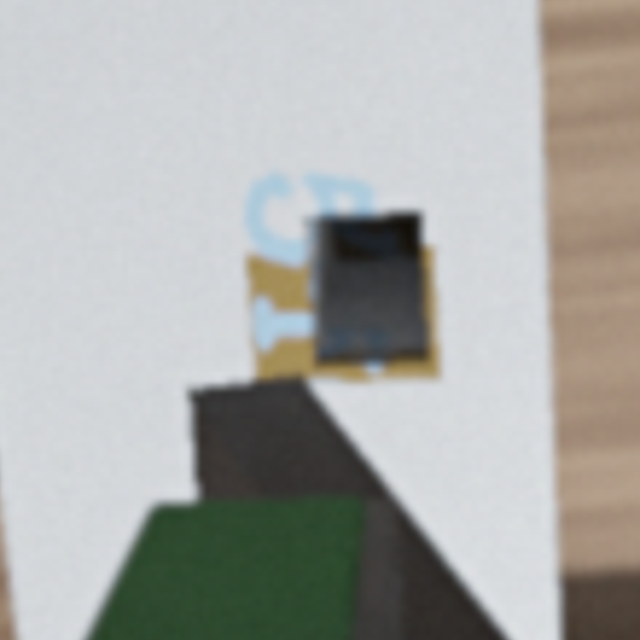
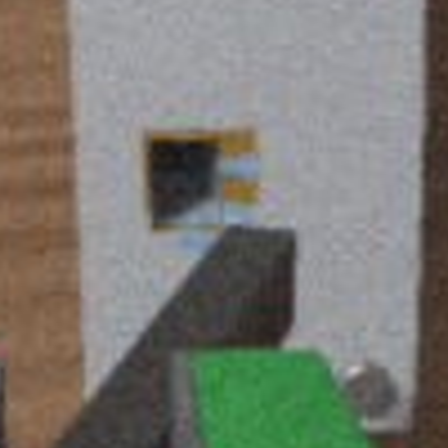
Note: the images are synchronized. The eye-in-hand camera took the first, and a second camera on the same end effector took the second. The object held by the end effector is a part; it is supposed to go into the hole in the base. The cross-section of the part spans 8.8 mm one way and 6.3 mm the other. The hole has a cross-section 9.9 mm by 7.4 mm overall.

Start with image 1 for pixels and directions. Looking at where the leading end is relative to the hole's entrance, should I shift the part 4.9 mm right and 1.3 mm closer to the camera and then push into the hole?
Not yet. Tilt the part's rear end 18° left and 4° farther from the camera, pivoting on its leading end. Then make that move, and push it straight in.
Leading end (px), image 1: (249, 458)
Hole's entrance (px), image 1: (368, 289)
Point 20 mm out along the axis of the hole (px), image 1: (351, 401)
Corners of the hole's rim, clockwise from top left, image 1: (303, 214), (423, 209), (431, 363), (314, 368)
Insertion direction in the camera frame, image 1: [0.03, -0.46, 0.89]
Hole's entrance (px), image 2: (184, 185)
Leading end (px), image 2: (261, 274)
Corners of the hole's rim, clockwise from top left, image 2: (147, 140), (220, 137), (221, 230), (150, 232)
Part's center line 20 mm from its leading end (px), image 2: (205, 357)
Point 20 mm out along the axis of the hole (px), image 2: (197, 247)
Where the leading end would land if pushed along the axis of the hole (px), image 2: (234, 183)
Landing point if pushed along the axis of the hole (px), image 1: (286, 294)
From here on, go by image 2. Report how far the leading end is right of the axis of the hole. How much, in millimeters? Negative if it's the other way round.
5.0
